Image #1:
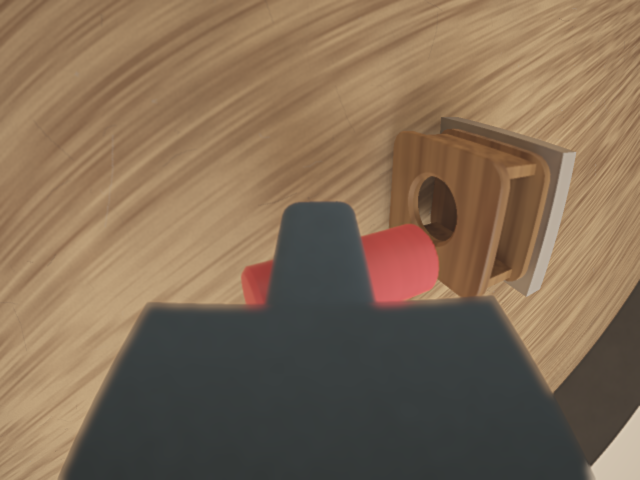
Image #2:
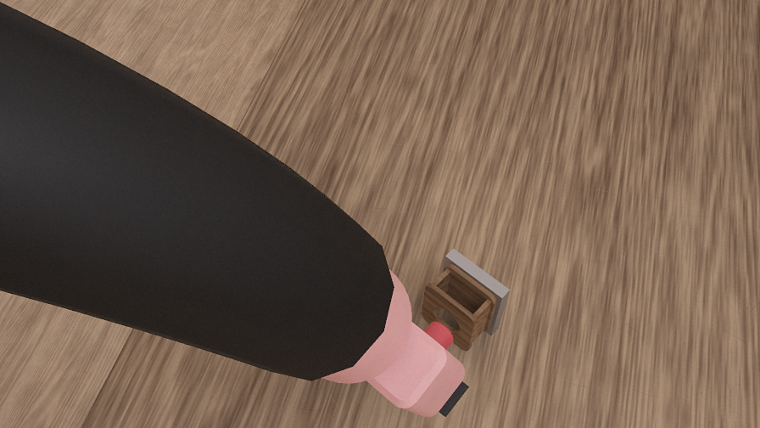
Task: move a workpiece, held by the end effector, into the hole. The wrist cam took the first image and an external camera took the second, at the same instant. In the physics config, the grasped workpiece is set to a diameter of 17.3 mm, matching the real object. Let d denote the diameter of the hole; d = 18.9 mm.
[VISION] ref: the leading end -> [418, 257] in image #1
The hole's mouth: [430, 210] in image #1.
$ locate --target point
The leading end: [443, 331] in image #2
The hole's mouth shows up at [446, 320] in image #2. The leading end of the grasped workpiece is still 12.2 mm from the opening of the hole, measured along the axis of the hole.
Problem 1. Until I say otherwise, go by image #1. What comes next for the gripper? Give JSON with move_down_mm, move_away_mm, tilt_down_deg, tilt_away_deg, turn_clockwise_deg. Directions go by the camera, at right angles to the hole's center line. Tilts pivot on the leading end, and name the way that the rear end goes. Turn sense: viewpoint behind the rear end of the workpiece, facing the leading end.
{"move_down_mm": -11.1, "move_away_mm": 5.4, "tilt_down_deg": -1, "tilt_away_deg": 0, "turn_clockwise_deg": 0}
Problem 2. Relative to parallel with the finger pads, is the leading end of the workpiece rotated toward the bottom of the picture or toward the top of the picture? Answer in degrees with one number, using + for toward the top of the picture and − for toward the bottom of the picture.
1
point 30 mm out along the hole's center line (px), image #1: [334, 231]
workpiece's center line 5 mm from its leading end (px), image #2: [438, 336]
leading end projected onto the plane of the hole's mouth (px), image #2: [456, 318]
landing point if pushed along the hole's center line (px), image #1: [453, 246]
